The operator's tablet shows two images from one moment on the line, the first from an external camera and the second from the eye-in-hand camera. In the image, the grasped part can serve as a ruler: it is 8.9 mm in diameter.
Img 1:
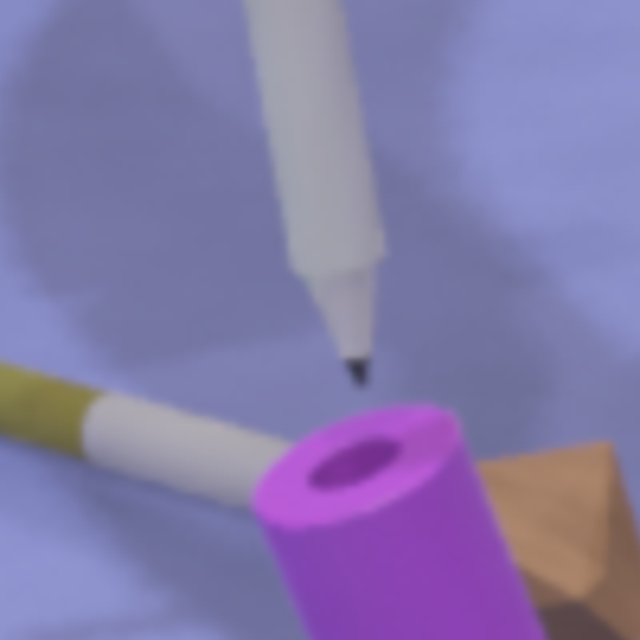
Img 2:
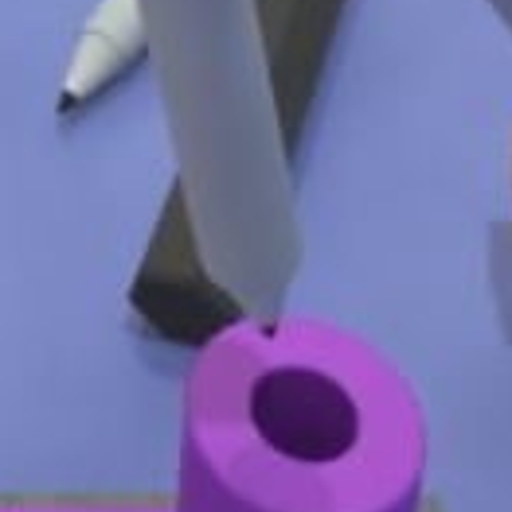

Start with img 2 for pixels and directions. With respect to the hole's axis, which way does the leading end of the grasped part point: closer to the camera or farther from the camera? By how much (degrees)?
farther, 11 deg

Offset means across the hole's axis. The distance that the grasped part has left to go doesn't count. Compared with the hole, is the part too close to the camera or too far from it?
Too far

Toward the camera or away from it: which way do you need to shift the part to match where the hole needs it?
Toward
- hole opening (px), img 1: (353, 462)
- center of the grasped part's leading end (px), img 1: (362, 387)
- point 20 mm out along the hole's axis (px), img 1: (278, 281)
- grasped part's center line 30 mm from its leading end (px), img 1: (306, 75)
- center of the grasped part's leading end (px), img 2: (269, 333)
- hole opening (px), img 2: (304, 412)
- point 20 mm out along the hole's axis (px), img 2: (322, 243)
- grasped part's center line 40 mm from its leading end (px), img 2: (201, 29)
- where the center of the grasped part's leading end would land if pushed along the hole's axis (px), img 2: (264, 394)
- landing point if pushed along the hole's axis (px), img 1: (389, 453)
